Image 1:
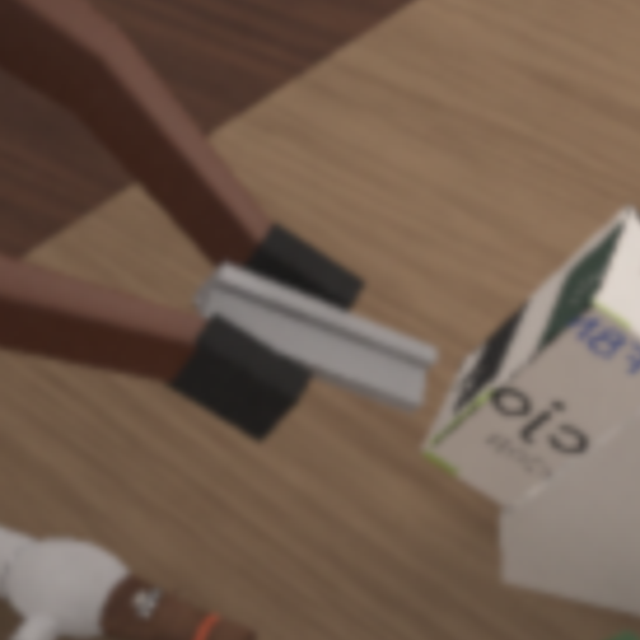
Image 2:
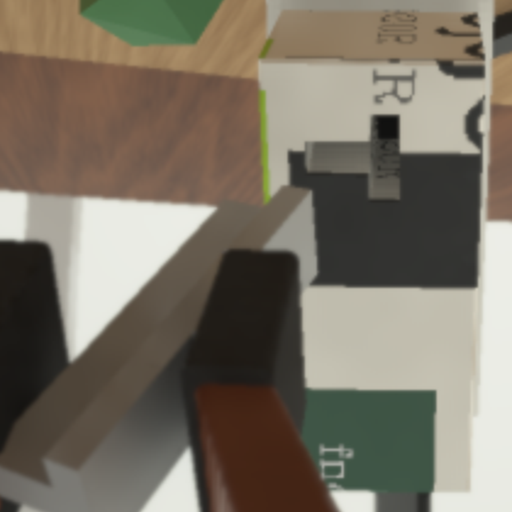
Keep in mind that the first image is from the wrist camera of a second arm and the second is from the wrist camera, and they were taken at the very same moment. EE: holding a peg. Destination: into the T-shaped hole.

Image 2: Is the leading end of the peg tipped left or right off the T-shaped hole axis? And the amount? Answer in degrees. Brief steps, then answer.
Leading end at (269, 223)
30 mm back along its center line: (133, 383)
If it were straight, that would be at (227, 368)
The difference has a component of 92.1 px left
At about 10.69 px/mm, that's 92.1 / 10.69 = 8.6 mm
Its tail end leans asin(8.6 / 30) = 17° that way, so its leading end points right
Answer: 17° right

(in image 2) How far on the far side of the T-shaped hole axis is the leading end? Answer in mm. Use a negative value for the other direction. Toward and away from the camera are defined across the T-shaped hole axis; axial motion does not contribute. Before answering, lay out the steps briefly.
Image 2: leading end at (269, 223), T-shaped hole at (352, 159)
Image 1: leading end at (418, 384), T-shaped hole at (466, 387)
Let g be the gap along the axis, d the offset away from image 2's camera, and s the offset to the right in image 2
s ≈ -7.8 mm
In image 2 it looks 9.0 mm out along the axis: 0.4 g + 0.92 d + 0.07 s = 9.0
In image 1 it looks 8.3 mm out along the axis: 0.98 g - 0.18 d + 0.09 s = 8.3
Solving: g = 10.3 mm, d = 5.9 mm
Answer: 5.9

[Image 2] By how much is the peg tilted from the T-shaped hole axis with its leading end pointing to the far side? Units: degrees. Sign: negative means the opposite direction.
-12
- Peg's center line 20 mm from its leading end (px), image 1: (331, 351)
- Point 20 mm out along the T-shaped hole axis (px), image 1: (386, 335)
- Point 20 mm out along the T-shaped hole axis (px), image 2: (340, 233)
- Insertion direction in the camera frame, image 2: [-0.02, -0.32, 0.95]
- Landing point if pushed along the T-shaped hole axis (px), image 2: (280, 186)
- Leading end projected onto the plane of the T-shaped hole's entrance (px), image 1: (461, 411)

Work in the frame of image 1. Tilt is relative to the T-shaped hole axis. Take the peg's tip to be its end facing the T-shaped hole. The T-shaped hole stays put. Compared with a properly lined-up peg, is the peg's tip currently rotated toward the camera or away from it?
The tip is rotated 17° away from the camera.

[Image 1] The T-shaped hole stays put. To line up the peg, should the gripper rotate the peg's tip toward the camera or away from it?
Rotate the tip 17° toward the camera.

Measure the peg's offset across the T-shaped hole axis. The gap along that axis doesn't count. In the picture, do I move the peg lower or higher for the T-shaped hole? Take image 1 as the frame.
Move it higher in the picture.

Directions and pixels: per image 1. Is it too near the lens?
Yes

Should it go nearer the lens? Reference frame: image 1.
No
